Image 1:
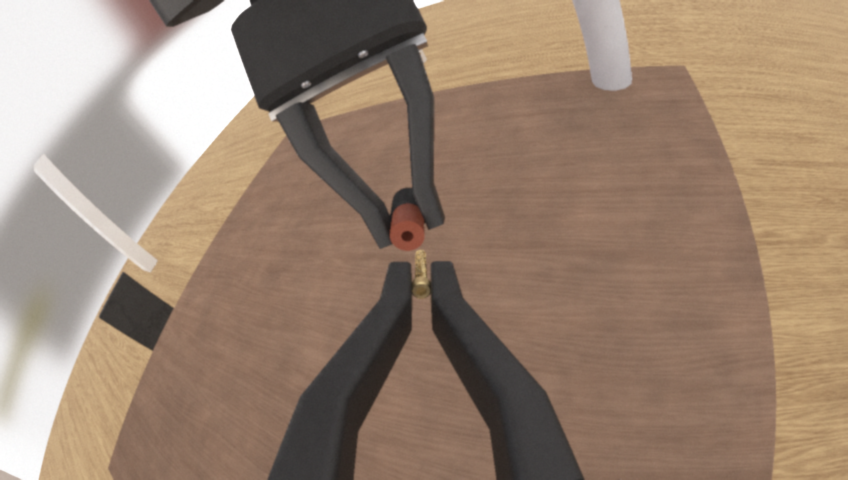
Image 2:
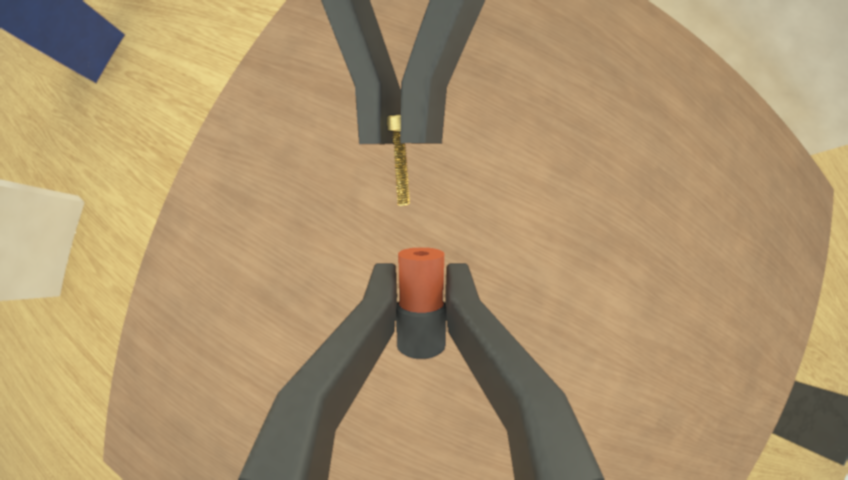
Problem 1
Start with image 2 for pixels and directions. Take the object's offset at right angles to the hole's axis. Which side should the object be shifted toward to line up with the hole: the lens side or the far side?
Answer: the lens side
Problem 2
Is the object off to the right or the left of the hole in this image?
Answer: The left
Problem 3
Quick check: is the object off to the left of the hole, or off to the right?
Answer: It's off to the left.
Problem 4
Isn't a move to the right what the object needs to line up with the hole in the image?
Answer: Yes
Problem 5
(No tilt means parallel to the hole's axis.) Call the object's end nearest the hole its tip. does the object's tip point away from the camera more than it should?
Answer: yes
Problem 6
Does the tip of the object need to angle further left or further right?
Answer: Further left
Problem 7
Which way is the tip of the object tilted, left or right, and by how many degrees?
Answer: Right, 3 degrees
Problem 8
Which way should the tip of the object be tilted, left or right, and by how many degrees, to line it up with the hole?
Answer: Left, 3 degrees
